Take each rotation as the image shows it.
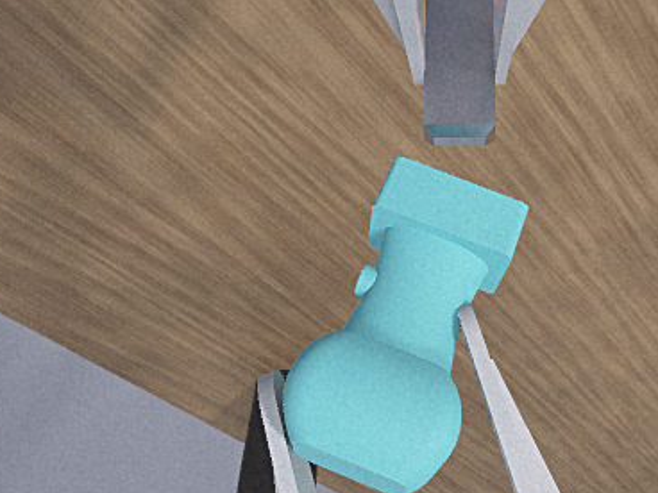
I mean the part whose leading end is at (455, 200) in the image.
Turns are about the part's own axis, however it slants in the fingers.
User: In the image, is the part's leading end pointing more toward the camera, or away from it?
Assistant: Away

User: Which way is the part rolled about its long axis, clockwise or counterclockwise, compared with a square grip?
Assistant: Clockwise
